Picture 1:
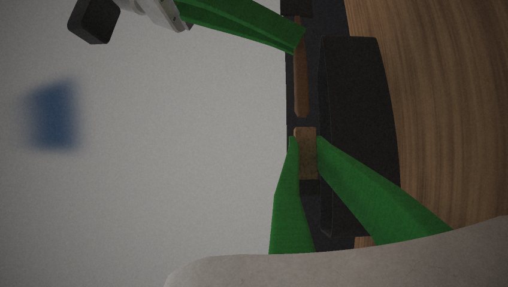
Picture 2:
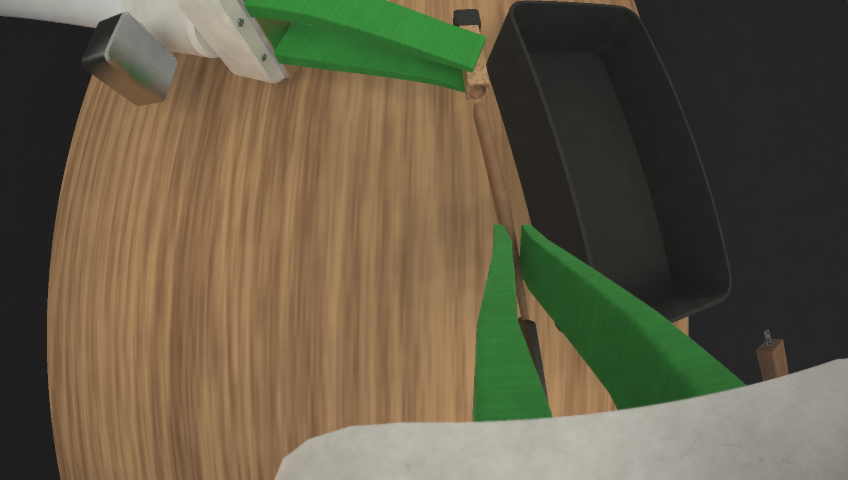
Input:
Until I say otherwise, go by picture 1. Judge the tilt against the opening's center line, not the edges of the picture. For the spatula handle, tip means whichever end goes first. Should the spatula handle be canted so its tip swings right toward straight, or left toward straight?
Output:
Right
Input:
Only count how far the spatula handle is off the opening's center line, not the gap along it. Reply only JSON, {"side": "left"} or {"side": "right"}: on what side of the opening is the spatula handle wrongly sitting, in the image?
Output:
{"side": "left"}
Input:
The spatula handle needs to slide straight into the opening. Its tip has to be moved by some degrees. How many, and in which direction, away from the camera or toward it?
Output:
6 degrees, away from the camera.
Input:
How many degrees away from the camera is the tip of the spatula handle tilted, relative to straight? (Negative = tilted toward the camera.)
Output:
-6°
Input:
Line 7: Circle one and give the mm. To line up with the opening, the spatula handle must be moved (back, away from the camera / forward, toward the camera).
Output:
Back, away from the camera, 1 mm
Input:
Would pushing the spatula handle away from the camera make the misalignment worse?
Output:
No
